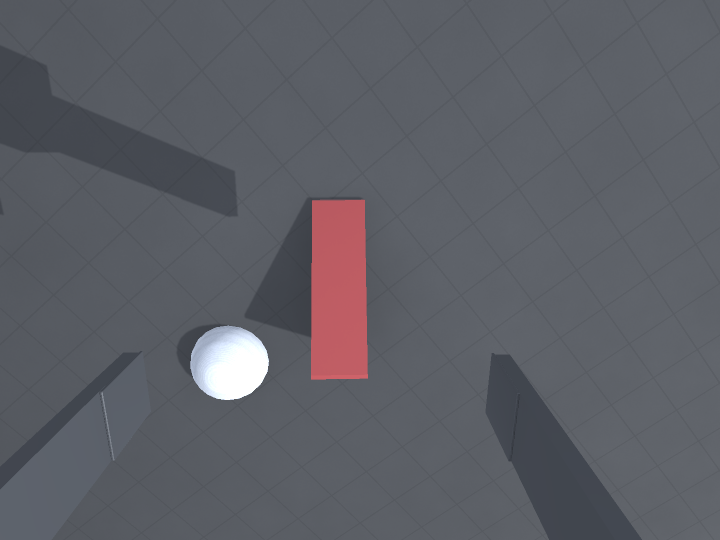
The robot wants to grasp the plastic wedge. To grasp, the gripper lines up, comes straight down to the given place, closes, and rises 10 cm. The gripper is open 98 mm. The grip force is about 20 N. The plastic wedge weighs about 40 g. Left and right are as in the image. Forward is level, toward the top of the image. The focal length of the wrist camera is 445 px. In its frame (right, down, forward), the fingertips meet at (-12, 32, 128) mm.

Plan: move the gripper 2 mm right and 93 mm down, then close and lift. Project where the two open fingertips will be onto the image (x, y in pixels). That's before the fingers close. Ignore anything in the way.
(237, 282) and (438, 283)

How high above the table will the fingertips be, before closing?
15 mm

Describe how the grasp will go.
It's held firmly, and lifts cleanly.

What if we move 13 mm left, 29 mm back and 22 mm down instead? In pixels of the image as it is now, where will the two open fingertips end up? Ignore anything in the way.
(149, 422) and (426, 423)

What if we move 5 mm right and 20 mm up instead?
(131, 425) and (532, 426)
